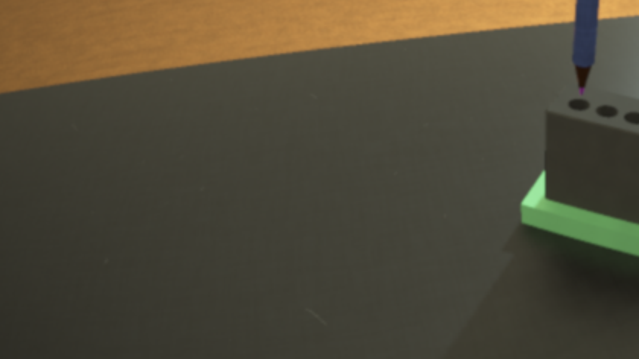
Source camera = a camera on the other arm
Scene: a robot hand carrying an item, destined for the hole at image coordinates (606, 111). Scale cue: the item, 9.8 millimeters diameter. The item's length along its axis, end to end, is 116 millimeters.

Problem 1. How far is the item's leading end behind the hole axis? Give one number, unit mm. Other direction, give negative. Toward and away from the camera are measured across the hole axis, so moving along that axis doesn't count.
-0.3

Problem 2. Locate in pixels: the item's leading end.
[581, 94]

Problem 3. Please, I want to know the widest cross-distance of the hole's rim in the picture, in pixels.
23 px

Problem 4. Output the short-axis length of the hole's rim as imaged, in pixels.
12 px

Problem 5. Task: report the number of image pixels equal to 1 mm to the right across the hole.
2.2

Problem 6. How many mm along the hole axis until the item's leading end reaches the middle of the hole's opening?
7.8 mm

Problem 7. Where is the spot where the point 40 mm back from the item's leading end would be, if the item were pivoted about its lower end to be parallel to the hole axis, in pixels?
[586, 11]

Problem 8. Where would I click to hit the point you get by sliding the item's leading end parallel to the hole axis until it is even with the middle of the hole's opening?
[580, 109]
